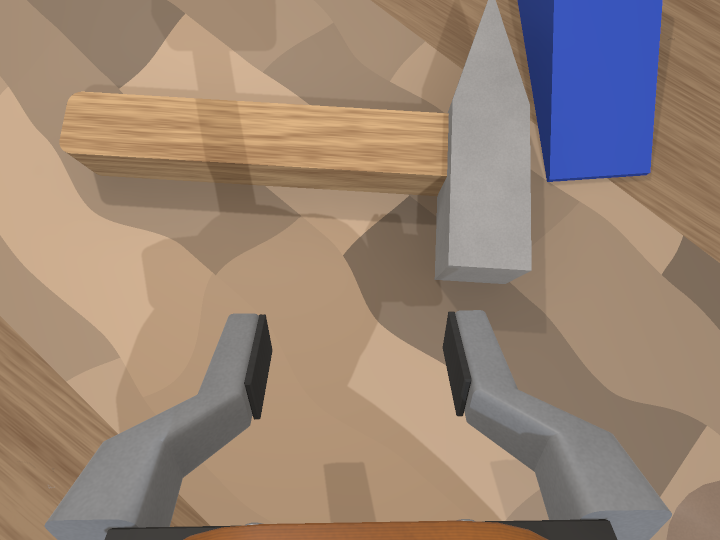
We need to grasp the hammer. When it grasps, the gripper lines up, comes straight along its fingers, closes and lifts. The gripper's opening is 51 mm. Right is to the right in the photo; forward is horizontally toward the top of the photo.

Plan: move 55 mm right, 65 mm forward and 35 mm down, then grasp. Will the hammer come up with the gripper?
Yes

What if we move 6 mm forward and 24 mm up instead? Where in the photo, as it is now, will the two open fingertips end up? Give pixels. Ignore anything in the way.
[251, 303] and [462, 300]

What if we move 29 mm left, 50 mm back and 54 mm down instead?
[215, 470] and [348, 468]

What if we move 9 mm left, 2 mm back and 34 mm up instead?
[196, 333] and [432, 329]

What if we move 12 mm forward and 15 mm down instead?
[279, 298] and [435, 296]

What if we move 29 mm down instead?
[285, 337] and [429, 334]

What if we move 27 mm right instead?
[364, 332] and [539, 329]
